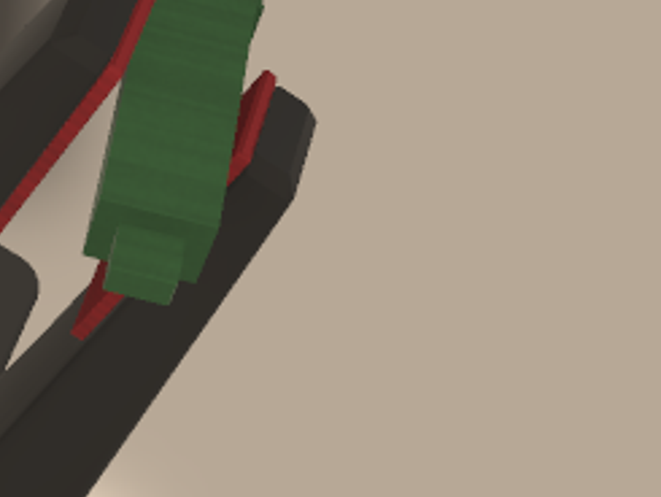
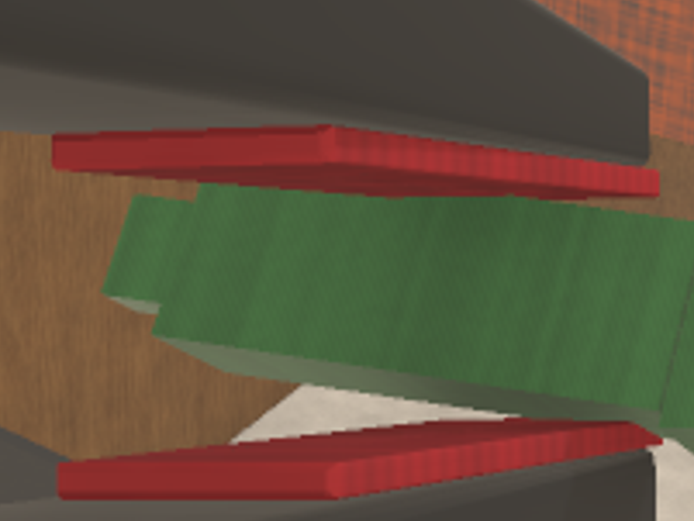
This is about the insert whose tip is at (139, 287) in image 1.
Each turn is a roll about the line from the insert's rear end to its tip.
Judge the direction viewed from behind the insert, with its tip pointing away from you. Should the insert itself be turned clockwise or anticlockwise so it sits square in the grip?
anticlockwise
